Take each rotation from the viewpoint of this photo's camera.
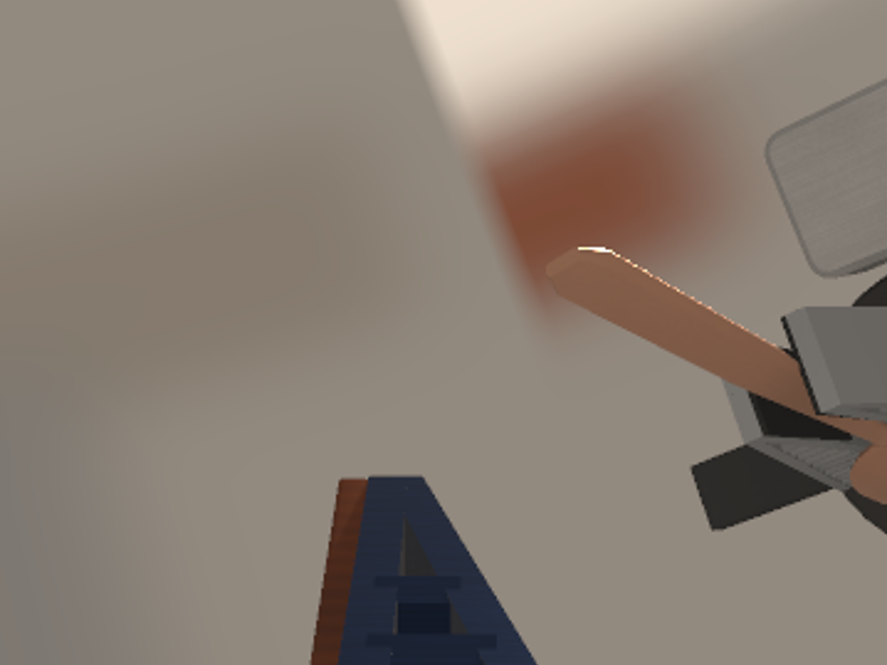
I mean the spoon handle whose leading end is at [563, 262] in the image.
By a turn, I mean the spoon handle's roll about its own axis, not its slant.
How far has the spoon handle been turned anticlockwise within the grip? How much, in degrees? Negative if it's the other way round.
4.1
